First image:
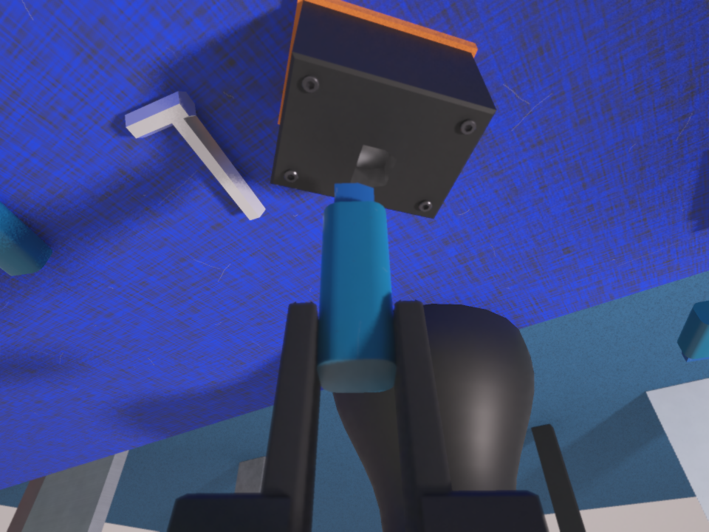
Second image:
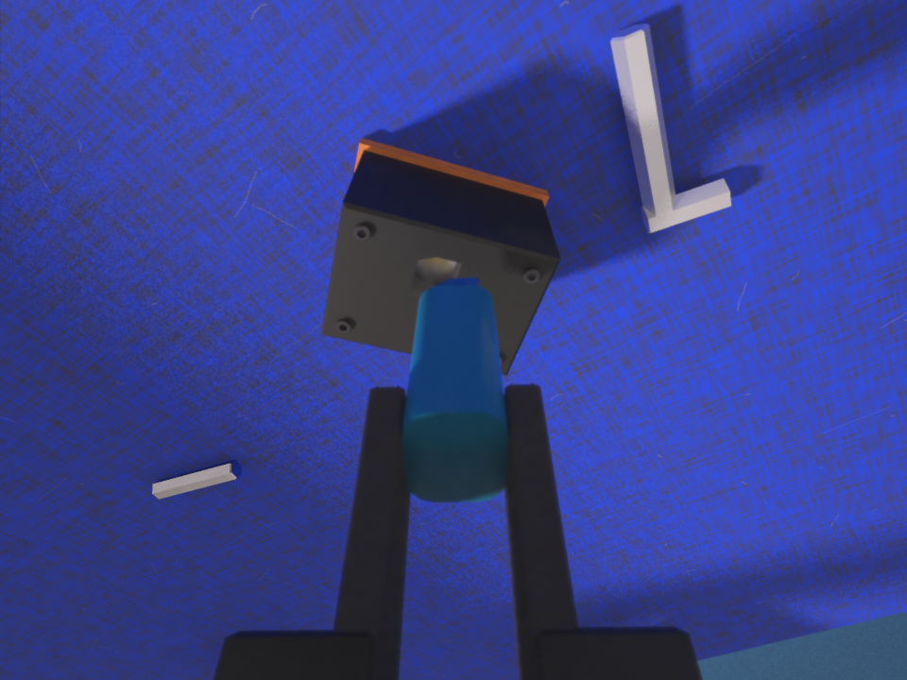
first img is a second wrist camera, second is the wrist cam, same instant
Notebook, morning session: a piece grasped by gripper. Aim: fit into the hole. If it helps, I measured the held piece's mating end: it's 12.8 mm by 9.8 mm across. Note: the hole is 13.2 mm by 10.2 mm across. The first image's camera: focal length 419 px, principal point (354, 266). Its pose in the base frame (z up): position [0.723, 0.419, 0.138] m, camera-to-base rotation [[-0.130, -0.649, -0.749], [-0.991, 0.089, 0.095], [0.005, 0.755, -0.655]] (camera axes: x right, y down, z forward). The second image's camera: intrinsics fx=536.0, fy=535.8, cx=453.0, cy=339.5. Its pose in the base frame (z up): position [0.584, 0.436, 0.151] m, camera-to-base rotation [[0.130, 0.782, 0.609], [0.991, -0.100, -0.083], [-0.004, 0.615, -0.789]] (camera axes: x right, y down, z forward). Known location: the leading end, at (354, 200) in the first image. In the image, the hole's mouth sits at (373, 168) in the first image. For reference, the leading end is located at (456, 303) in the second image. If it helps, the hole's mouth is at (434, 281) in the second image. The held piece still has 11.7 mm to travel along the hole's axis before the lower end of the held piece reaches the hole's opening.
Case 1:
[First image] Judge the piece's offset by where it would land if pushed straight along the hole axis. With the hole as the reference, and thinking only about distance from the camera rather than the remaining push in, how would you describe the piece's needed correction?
Closer to the camera

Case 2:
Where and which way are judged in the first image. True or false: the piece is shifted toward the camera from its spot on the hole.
False

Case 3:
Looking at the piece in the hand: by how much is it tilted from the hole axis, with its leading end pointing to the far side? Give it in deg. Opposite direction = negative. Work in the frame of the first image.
-5.7

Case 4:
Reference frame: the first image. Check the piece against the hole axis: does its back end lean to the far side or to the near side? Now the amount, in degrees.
5.7° to the far side

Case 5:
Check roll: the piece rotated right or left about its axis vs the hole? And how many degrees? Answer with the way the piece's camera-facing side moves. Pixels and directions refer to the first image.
17.4° left

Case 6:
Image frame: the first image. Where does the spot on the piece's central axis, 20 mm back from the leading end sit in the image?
(355, 261)

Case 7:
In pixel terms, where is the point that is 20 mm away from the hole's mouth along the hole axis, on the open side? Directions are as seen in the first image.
(376, 217)

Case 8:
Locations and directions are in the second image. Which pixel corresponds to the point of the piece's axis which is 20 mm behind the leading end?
(456, 352)

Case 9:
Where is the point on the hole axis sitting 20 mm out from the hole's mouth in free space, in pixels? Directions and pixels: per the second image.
(431, 330)

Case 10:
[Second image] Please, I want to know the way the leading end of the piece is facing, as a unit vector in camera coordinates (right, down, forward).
[0.01, -0.53, 0.85]

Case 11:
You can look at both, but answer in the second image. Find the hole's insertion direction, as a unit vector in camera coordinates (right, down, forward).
[0.00, -0.61, 0.79]

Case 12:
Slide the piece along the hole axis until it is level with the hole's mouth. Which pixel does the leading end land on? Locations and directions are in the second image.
(456, 276)

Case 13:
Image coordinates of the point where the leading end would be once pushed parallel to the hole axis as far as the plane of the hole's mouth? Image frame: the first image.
(354, 173)
